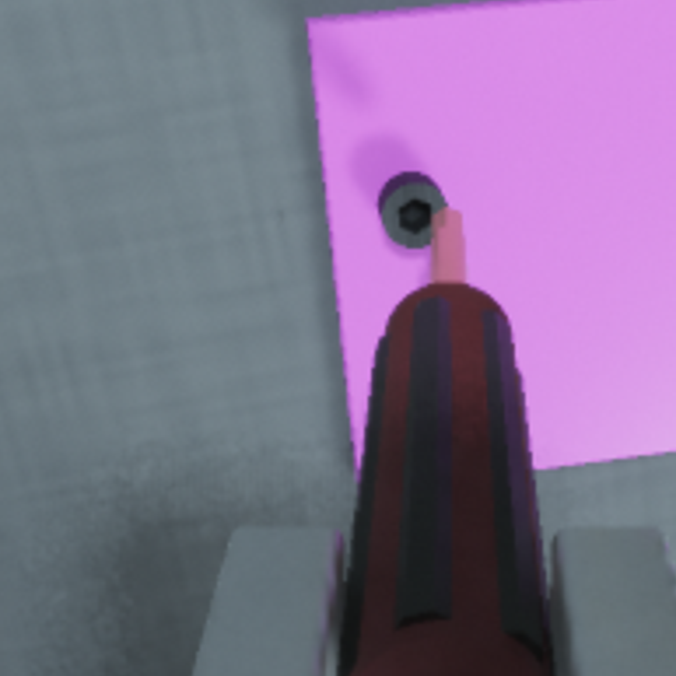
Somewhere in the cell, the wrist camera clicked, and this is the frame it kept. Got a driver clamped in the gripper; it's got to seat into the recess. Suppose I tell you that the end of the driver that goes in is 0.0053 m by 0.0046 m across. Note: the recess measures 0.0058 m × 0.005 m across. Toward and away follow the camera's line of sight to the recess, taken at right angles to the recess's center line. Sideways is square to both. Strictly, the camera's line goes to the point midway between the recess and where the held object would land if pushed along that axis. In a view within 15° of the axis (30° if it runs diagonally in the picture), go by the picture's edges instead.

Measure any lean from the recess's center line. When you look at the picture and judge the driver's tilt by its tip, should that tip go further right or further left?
The tip should go further left.
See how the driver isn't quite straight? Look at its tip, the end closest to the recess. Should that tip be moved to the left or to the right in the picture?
Left
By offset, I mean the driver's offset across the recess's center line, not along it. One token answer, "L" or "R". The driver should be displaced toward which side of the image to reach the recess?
L
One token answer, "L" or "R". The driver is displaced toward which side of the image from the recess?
R
